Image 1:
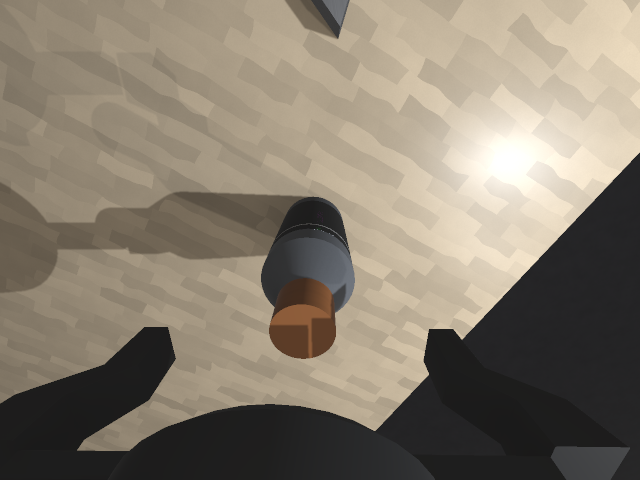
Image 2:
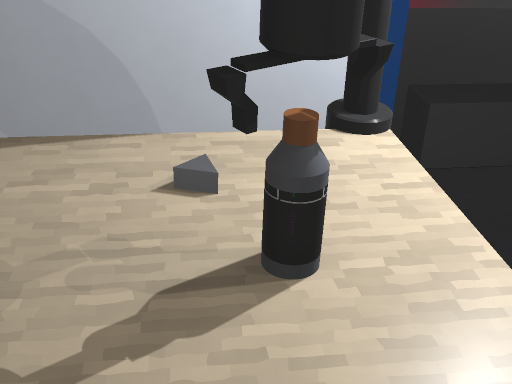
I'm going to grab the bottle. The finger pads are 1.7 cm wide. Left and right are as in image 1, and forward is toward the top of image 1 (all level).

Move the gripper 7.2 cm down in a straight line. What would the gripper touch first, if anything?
The bottle
